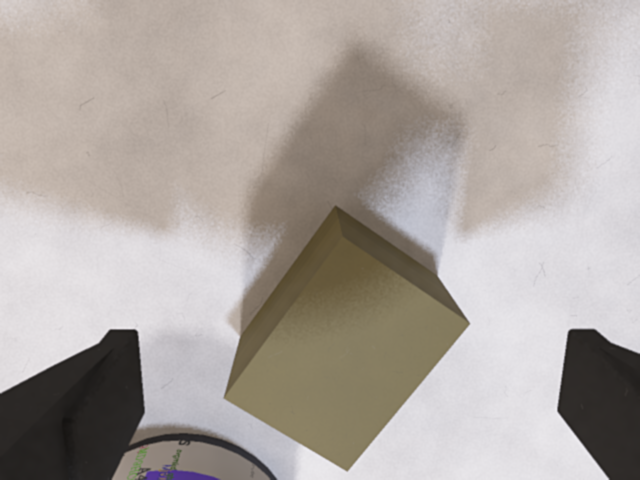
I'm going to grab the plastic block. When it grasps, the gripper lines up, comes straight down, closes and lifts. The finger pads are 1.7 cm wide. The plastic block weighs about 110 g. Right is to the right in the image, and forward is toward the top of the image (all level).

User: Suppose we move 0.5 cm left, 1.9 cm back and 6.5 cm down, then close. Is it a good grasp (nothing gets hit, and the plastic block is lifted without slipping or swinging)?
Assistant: Yes
